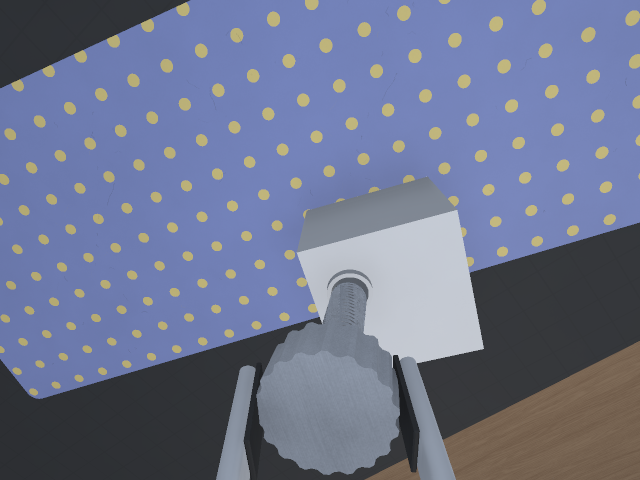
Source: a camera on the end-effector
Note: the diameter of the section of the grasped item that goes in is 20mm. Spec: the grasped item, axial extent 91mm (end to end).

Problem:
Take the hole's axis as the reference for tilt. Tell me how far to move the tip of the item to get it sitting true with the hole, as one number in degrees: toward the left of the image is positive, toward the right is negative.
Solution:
6°

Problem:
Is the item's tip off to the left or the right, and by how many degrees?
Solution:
The right, 6°

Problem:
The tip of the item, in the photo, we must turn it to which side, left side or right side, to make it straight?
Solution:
left

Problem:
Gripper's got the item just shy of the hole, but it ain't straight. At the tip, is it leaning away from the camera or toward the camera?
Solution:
Away

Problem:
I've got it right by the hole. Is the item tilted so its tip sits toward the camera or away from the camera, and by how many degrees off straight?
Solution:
Tip away from the camera, 6°
